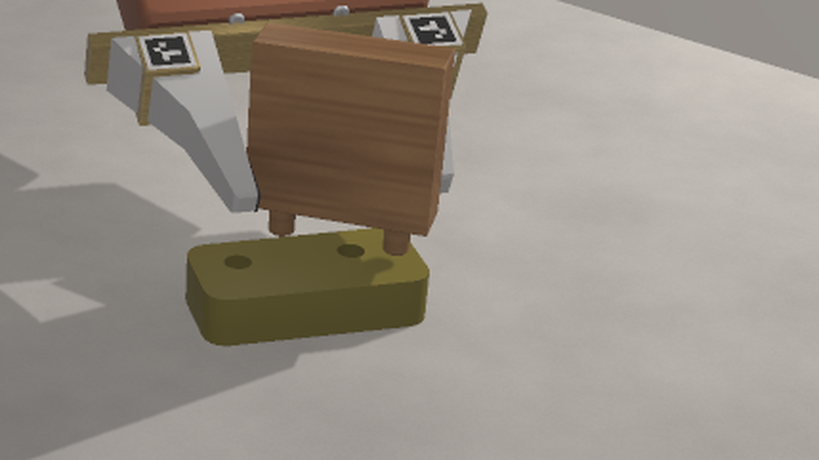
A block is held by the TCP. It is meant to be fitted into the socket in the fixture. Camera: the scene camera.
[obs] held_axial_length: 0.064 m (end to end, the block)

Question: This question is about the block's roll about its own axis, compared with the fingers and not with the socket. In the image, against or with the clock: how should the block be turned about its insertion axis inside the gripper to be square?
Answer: against the clock

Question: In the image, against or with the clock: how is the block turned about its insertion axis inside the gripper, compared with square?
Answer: with the clock

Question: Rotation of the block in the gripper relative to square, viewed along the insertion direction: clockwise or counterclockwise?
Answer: Clockwise

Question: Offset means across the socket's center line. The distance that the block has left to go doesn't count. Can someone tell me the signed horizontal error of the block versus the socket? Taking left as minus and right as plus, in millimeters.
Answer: +12.6 mm

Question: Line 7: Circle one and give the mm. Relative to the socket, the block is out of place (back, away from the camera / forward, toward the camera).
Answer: Back, away from the camera, 5.8 mm

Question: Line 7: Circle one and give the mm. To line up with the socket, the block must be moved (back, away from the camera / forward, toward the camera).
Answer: Forward, toward the camera, 5.8 mm

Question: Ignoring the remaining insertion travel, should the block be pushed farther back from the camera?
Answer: No.

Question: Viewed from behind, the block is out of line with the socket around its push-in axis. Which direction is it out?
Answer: Clockwise

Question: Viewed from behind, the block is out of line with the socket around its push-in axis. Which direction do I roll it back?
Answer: Counterclockwise

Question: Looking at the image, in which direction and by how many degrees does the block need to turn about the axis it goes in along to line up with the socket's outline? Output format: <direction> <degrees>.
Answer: counterclockwise 31
